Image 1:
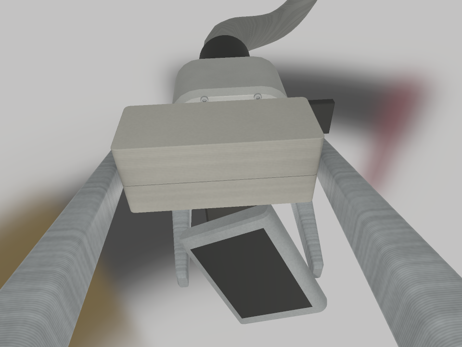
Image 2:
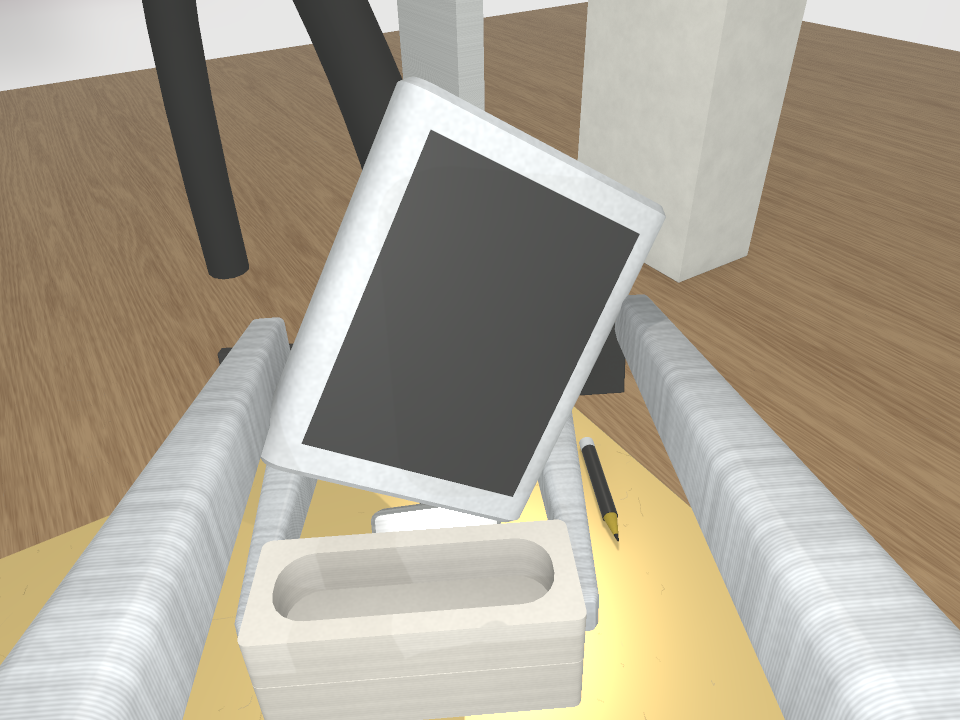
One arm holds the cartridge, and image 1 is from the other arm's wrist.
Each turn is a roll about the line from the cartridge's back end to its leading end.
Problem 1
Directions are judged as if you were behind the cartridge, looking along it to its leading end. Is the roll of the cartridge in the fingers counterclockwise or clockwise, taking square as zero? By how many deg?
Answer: Counterclockwise, 19°
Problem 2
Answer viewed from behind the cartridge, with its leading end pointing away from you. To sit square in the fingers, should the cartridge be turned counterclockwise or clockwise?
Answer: Clockwise
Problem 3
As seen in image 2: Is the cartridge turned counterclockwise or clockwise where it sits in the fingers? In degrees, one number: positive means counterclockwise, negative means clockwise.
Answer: 19
